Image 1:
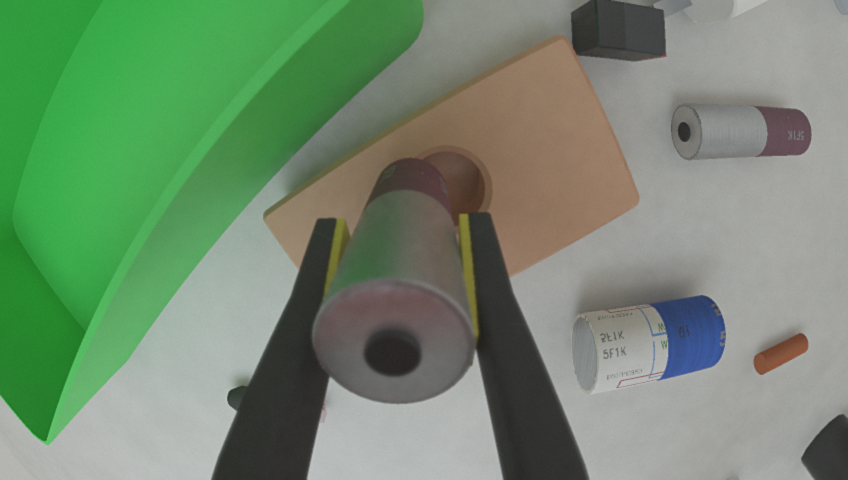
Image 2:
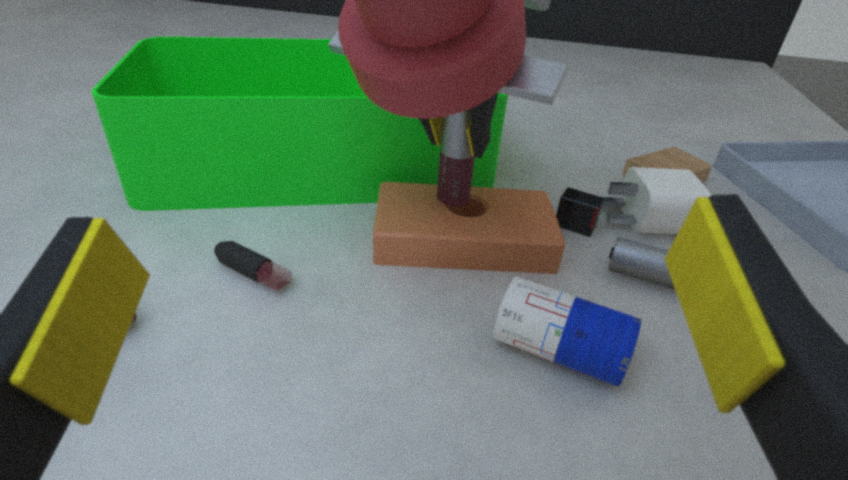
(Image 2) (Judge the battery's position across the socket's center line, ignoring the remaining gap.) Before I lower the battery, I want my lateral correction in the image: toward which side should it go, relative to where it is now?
The right.
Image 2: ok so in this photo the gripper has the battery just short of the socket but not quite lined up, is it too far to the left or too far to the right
too far to the left
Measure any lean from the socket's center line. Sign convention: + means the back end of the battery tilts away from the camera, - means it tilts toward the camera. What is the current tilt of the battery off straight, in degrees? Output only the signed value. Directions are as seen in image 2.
-4
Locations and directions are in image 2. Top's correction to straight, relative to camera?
4° away from the camera.
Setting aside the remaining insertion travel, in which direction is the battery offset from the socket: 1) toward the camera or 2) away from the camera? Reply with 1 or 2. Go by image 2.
2
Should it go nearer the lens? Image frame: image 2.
Yes
